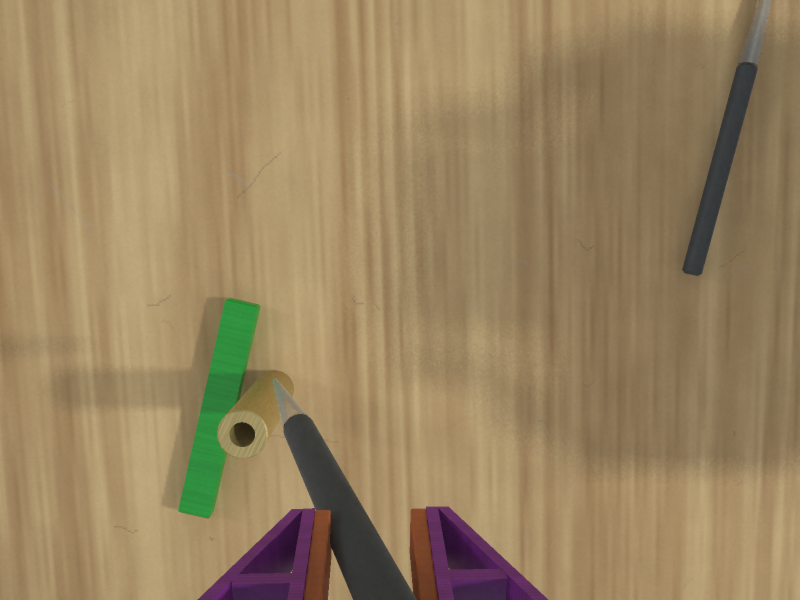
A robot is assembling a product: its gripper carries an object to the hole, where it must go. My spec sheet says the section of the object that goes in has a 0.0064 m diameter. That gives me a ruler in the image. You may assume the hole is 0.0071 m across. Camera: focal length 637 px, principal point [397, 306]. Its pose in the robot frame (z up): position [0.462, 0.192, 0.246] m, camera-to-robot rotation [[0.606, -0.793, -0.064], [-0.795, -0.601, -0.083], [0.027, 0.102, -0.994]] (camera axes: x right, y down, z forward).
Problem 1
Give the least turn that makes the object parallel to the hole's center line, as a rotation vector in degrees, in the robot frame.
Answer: [-14, -8, 0]
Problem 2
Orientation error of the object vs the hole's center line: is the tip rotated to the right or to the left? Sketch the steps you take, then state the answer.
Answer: Tip at [274, 380]
50 mm back along its center line: [306, 443]
If it were straight, that would be at [233, 435]
The difference has a component of 70.9 px to the right
At about 5.09 px/mm, that's 70.9 / 5.09 = 13.9 mm
Its rear end leans asin(13.9 / 50) = 16° that way, so its tip points to the left
Final answer: left
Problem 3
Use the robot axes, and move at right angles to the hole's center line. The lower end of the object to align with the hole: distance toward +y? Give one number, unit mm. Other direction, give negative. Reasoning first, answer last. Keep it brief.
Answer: Move to the right ≈ -9.3 mm, along [0.61, -0.80, 0.00]
Move toward the bottom of the picture ≈ 15.3 mm, along [-0.80, -0.61, 0.00]
y: -9.3 × -0.8 + 15.3 × -0.61 = -1.9 mm
Final answer: -1.9
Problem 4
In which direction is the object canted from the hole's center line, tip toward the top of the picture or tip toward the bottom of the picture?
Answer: up
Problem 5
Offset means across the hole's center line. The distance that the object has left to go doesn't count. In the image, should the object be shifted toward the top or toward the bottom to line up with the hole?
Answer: Toward the bottom
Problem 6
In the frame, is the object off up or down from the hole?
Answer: up
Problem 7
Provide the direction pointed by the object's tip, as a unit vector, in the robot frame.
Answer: [-0.13, 0.25, -0.96]
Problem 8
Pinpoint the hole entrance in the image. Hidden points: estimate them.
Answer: [242, 434]
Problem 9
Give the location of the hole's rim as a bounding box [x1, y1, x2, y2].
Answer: [229, 422, 255, 447]
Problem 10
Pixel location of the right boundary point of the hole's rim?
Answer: [255, 434]
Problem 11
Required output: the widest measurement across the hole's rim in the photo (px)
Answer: 26
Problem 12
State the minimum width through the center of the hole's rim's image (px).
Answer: 25
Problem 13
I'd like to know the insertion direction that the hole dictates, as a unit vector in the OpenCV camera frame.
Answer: [-0.03, -0.10, 0.99]
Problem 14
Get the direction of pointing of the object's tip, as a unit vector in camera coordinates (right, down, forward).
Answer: [-0.31, -0.14, 0.94]
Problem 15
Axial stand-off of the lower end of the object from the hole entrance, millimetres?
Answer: 0.3 mm
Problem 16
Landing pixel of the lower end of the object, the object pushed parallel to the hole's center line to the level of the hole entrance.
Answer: [275, 380]
